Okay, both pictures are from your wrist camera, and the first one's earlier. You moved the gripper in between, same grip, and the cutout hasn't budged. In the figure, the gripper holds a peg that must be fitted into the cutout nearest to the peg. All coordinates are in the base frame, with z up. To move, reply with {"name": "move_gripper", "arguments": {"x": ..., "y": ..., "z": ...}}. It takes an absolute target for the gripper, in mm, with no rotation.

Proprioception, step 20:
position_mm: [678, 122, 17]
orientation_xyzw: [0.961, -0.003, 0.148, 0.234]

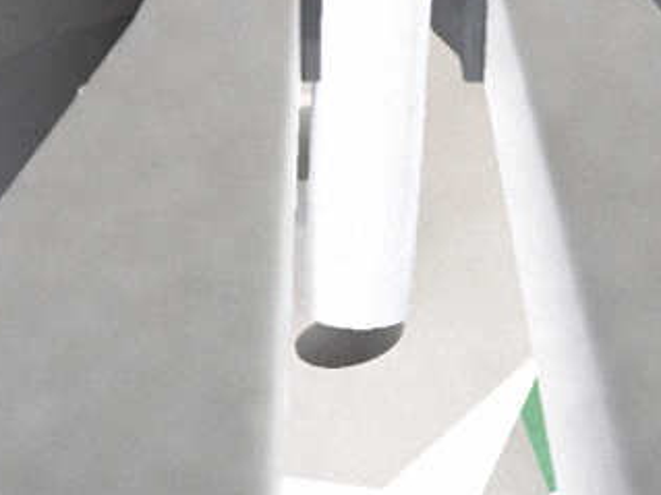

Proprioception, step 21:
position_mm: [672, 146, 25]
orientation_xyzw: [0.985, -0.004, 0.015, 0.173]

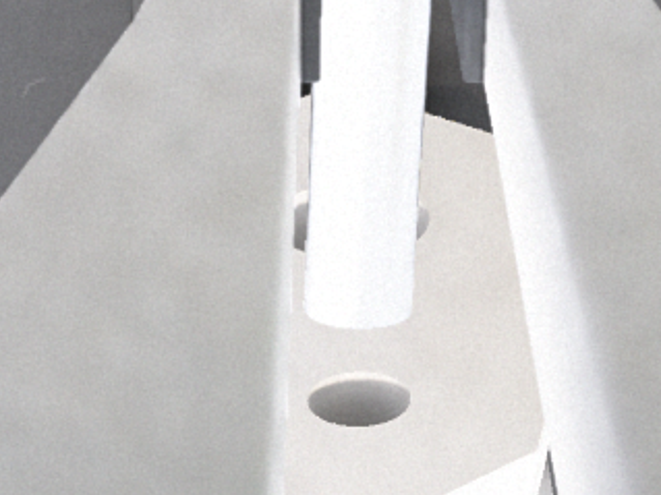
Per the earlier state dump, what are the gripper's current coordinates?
[672, 146, 25]
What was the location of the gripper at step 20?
[678, 122, 17]
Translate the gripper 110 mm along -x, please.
{"name": "move_gripper", "arguments": {"x": 562, "y": 146, "z": 25}}
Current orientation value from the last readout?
[0.985, -0.004, 0.015, 0.173]
